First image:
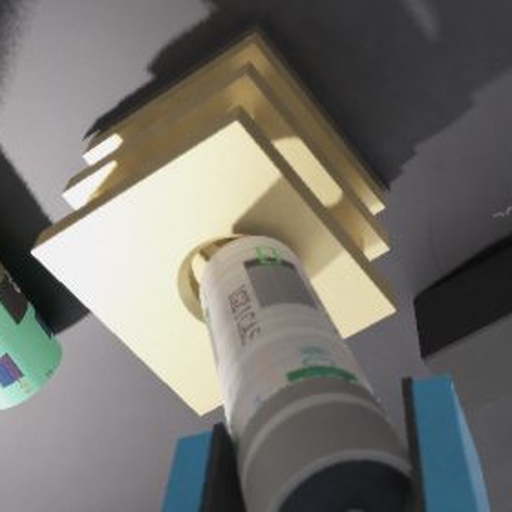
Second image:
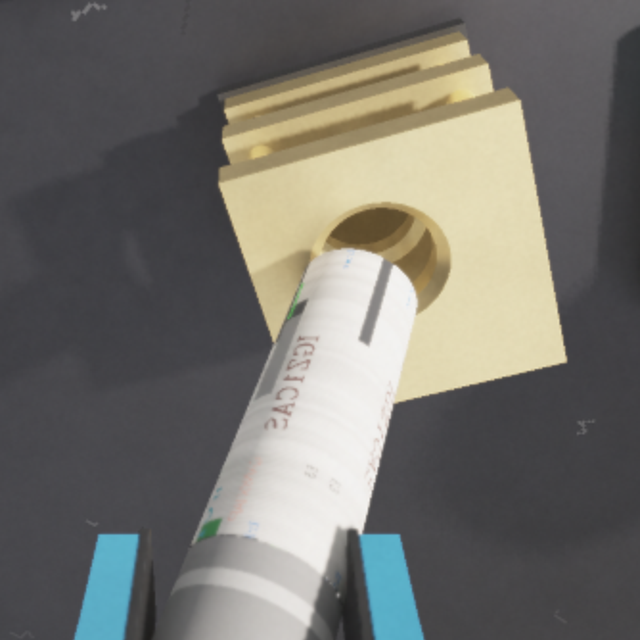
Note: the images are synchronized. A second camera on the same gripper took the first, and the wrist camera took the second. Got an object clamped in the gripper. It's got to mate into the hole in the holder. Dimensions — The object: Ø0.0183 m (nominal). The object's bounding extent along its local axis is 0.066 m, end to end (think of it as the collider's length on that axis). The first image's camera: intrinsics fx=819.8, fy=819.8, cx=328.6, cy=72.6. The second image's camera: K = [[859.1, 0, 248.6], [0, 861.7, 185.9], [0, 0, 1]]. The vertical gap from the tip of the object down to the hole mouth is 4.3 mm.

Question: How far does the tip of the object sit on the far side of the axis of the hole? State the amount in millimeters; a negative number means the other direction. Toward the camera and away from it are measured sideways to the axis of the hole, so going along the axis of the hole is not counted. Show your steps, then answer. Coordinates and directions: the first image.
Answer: The first image: leading end at (252, 285), hole at (238, 285)
The second image: leading end at (358, 293), hole at (380, 266)
Let g be the gap along the axis, d the offset away from the first image's camera, and s the offset to the right in the first image
s ≈ 2.3 mm
In the first image it looks -0.4 mm out along the axis: 0.64 g + 0.77 d - 0.01 s = -0.4
In the second image it looks 3.3 mm out along the axis: 0.52 g - 0.62 d - 0.59 s = 3.3
Solving: g = 4.2 mm, d = -4.0 mm
Final answer: -4.0
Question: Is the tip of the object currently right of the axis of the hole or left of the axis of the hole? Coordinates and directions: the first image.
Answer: right
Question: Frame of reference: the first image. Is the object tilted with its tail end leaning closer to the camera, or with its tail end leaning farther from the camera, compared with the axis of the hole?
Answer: closer
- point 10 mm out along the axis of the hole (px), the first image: (233, 323)
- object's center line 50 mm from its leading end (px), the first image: (315, 450)
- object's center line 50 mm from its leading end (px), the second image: (261, 588)
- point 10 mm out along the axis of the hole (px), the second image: (389, 299)
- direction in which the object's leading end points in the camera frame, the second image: [0.31, -0.56, 0.77]
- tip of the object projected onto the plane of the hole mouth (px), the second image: (355, 279)
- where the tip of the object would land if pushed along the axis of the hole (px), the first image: (254, 269)
